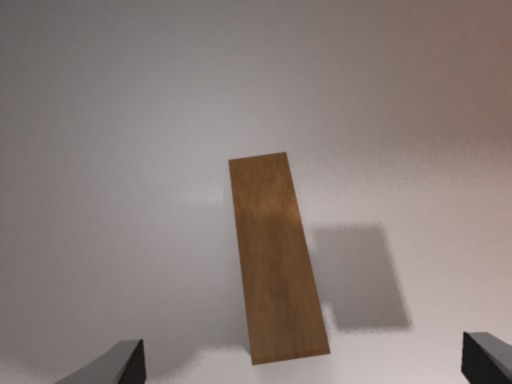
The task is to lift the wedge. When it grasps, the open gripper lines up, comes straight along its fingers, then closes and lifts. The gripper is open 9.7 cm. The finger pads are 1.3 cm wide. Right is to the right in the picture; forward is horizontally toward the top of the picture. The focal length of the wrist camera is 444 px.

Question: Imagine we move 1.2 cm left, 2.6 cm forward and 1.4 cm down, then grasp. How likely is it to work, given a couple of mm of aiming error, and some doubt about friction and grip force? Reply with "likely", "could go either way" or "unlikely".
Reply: could go either way
